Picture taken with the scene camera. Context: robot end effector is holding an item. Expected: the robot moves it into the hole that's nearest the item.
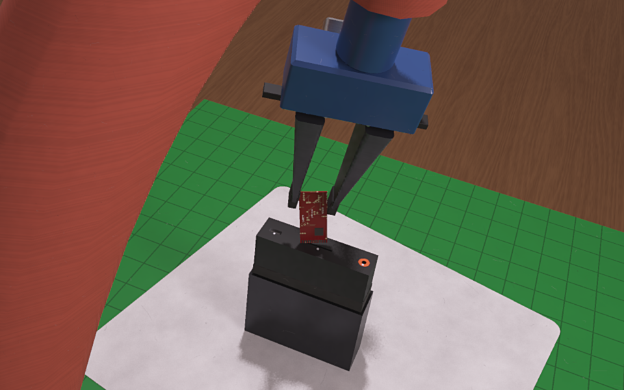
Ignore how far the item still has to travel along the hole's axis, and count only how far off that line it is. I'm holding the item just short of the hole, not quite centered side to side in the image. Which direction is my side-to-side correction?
Rightward.
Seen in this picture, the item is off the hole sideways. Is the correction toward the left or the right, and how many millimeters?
Toward the right, 6 mm
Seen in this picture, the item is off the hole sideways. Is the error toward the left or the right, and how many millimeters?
Toward the left, 6 mm
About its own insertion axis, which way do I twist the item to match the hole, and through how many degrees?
Clockwise, through 21.2 degrees.
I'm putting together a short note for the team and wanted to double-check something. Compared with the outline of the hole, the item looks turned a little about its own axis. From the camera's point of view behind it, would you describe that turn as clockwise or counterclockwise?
Counterclockwise
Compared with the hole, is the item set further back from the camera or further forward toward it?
Further back
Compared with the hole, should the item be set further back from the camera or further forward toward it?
Further forward
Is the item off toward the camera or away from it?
away
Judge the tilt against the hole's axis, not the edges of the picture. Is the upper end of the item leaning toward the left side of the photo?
Yes
